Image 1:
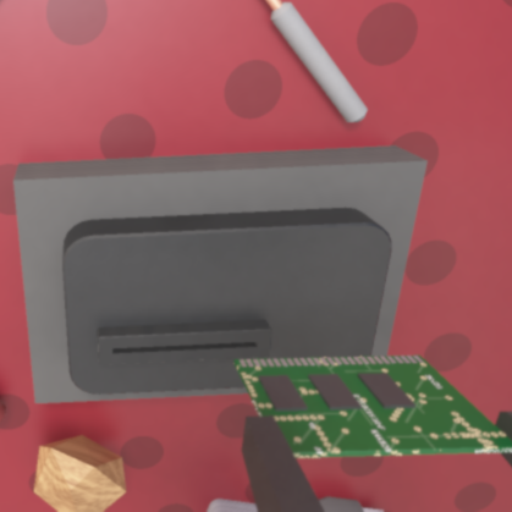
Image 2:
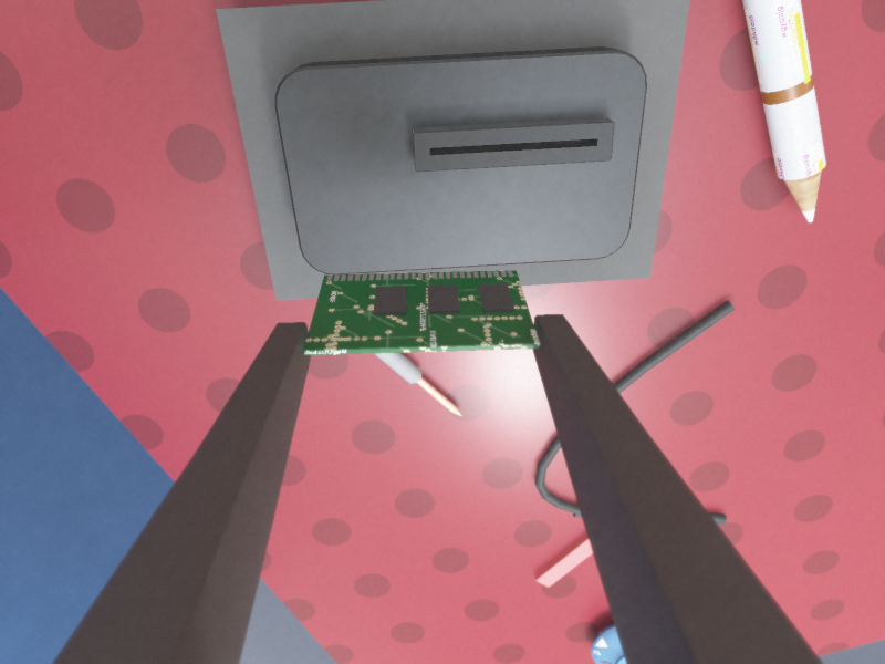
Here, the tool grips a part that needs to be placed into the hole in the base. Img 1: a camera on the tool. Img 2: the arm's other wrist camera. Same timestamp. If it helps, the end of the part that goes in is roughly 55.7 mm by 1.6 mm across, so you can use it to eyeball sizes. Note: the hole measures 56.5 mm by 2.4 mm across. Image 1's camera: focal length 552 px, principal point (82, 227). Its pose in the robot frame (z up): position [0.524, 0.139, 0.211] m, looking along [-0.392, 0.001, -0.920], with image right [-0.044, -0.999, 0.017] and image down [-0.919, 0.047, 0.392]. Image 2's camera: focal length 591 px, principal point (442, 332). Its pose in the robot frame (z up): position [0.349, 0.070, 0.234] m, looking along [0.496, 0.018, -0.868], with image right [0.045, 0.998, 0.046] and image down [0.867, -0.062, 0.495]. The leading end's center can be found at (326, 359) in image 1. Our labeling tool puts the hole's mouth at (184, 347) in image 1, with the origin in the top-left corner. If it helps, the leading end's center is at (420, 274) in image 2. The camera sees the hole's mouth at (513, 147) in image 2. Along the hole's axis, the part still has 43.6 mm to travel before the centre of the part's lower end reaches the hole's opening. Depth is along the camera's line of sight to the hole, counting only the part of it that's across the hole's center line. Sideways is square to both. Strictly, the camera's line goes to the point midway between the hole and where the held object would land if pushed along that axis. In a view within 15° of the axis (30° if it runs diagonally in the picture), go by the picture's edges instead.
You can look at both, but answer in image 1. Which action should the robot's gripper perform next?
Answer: Swing the part's rear end 2.5° away from the viewer, pivoting on its leading end. Move the part 4.09 cm to the left and 0.87 cm away from the viewer. Then slide it straight in.
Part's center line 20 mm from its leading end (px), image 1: (360, 402)
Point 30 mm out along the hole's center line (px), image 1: (201, 400)
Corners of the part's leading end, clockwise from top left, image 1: (236, 358), (417, 354), (416, 359), (236, 363)
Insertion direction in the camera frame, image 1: [-0.02, -0.39, 0.92]
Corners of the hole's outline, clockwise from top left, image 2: (429, 148), (597, 138), (597, 146), (430, 155)
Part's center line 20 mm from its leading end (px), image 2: (421, 309)
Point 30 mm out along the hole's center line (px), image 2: (529, 170)
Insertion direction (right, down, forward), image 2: [-0.05, -0.49, 0.87]
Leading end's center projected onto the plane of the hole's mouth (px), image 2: (419, 224)
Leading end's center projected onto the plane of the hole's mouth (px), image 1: (277, 287)

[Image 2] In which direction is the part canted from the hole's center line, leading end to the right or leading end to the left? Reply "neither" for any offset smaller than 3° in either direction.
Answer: neither
